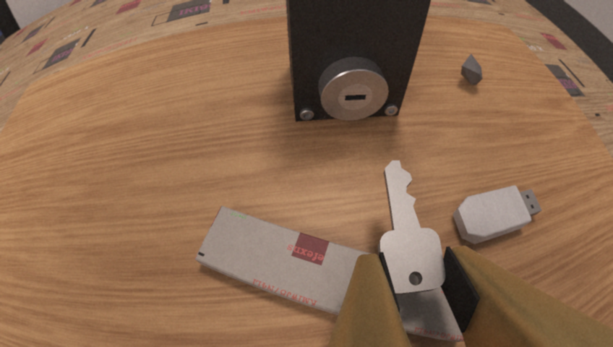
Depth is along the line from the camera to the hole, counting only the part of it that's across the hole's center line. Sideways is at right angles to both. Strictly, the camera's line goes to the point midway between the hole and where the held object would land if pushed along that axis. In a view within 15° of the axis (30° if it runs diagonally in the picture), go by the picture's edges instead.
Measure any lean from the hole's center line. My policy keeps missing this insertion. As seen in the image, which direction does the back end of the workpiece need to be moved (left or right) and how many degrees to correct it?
Right, 5 degrees
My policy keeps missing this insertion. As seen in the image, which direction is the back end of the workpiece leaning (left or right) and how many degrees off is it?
Left, 5 degrees
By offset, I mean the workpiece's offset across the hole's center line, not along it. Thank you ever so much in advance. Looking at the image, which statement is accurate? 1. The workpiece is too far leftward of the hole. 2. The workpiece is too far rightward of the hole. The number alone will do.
2
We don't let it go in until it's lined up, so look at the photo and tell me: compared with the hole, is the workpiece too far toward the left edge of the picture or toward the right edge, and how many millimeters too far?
Toward the right edge, 6.9 mm
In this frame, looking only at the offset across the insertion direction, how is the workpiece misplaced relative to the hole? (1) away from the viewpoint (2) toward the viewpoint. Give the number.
2
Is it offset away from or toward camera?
Toward
